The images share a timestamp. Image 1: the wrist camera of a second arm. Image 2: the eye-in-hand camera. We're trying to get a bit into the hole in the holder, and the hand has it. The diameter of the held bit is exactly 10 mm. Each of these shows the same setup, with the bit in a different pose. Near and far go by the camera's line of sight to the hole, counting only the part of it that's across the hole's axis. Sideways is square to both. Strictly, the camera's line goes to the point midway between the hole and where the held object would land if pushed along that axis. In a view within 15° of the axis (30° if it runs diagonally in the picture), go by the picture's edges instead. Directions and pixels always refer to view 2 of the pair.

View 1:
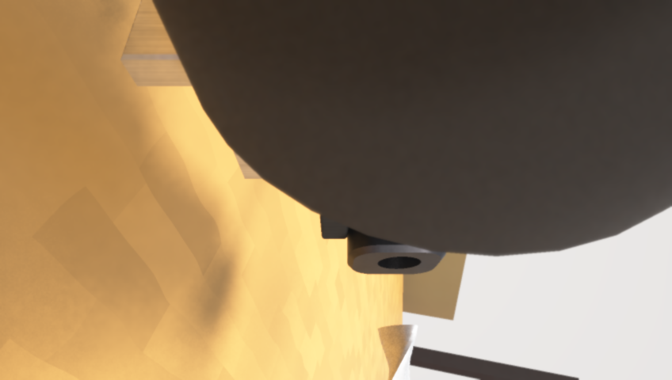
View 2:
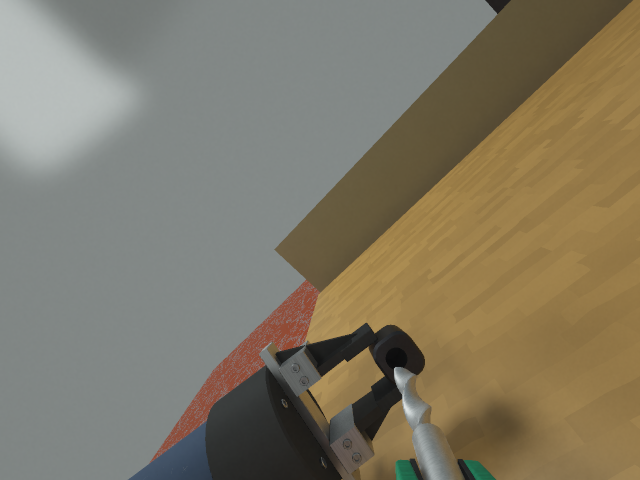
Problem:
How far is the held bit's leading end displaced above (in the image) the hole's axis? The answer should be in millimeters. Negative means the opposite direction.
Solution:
-2

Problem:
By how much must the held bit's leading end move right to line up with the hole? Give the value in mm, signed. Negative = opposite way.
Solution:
0

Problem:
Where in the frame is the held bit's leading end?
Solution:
[404, 373]

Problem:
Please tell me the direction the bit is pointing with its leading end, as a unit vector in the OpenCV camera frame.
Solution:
[0.12, 0.01, 0.99]

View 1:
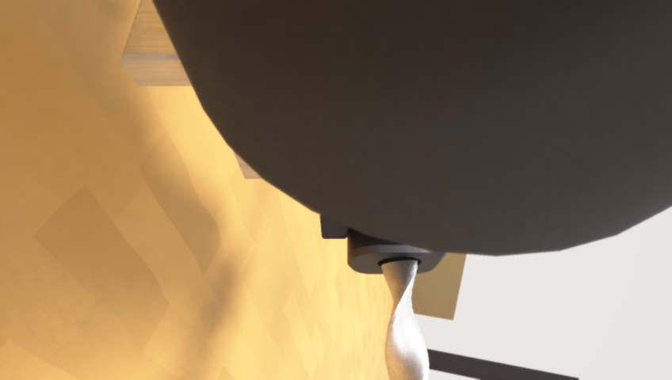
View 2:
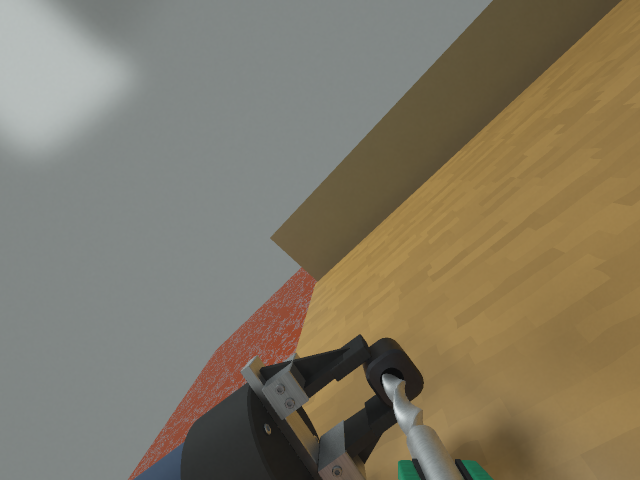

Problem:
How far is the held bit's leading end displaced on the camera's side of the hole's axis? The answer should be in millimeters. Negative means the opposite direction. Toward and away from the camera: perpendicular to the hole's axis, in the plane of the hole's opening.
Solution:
0

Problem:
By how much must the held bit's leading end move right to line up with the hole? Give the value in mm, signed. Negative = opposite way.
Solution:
0

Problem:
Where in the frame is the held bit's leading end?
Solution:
[392, 380]

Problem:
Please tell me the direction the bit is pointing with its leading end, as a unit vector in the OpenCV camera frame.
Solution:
[0.04, 0.06, 1.00]

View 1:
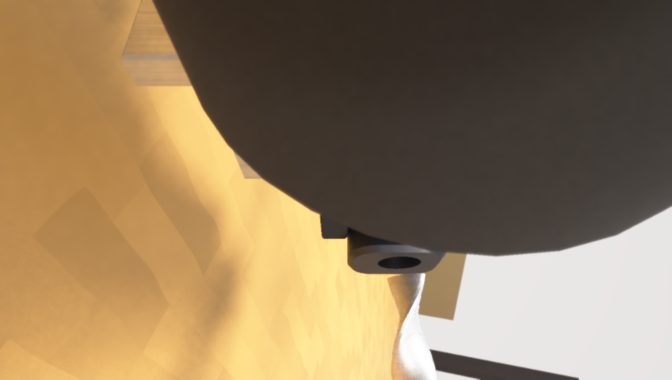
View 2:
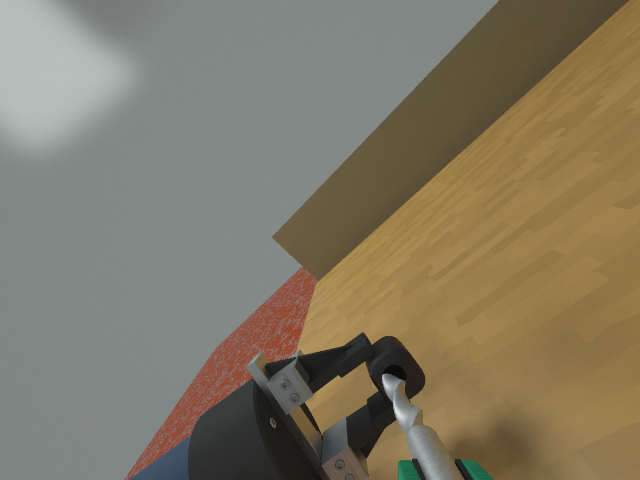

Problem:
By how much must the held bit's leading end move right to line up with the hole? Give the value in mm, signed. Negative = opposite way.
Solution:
2

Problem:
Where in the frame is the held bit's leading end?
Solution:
[392, 380]

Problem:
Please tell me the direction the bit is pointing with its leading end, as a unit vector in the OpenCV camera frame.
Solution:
[0.04, 0.06, 1.00]
